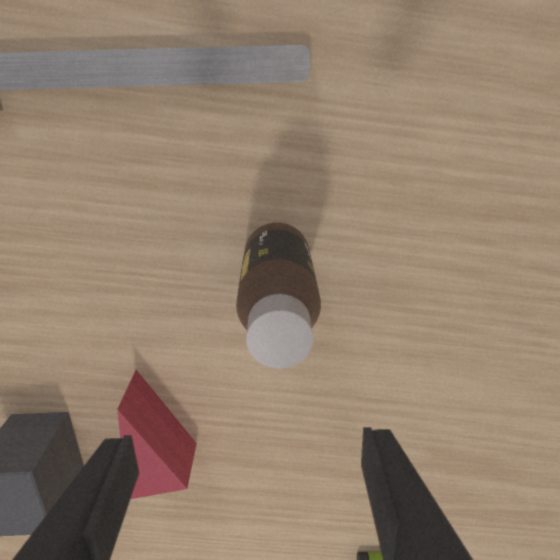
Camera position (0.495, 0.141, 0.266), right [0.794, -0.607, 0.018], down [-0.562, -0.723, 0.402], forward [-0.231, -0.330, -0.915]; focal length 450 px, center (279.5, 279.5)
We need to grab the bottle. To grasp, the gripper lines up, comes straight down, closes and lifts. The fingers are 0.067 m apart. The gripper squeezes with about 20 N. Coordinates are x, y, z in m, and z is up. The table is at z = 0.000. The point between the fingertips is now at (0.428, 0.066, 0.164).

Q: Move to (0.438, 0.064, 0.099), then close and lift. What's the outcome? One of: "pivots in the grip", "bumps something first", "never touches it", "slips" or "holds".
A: holds

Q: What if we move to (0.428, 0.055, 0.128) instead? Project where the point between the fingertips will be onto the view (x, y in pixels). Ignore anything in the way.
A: (270, 396)

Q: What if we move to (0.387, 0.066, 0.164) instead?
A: (149, 510)
